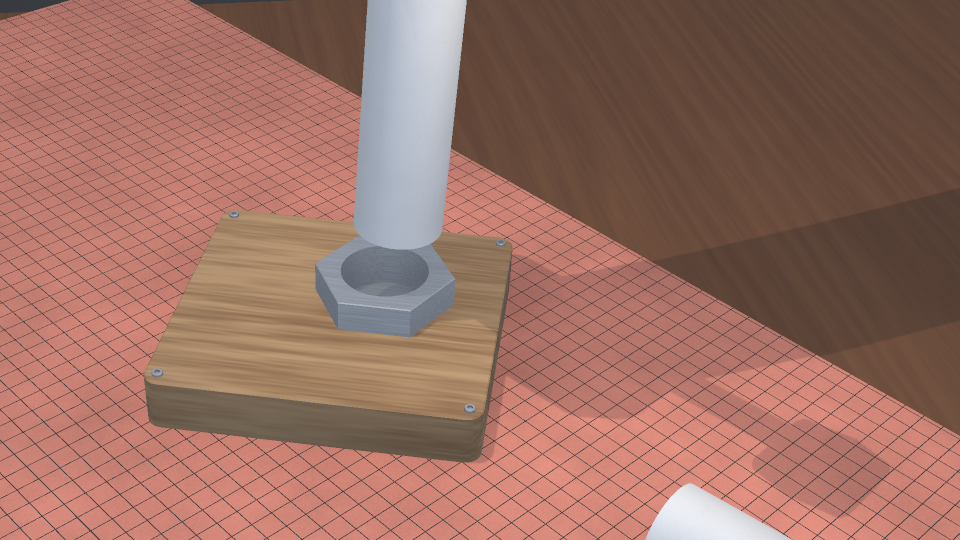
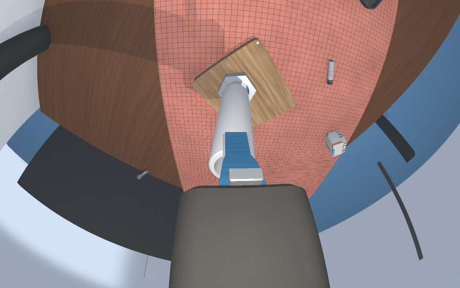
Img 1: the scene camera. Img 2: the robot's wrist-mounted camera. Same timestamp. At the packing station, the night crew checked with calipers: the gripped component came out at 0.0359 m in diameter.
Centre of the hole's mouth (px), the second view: (237, 91)
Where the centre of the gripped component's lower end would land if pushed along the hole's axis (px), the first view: (397, 271)
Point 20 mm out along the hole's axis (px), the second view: (237, 97)
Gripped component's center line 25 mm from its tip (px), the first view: (402, 171)
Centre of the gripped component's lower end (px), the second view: (235, 96)
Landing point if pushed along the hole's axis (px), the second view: (235, 89)
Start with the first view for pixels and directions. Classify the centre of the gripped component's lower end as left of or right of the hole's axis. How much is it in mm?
5.1 mm right
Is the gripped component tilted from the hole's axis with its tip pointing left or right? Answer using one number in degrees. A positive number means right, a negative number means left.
-3
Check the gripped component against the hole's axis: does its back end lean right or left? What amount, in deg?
3 deg right
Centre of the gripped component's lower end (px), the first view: (398, 224)
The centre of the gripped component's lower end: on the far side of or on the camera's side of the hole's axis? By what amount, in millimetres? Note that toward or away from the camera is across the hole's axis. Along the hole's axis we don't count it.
0.5 mm to the camera's side
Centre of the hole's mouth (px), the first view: (384, 270)
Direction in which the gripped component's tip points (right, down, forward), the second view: [0.04, -0.64, 0.77]
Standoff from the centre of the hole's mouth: 23.1 mm
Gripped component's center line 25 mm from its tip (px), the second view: (235, 104)
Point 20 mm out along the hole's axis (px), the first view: (385, 230)
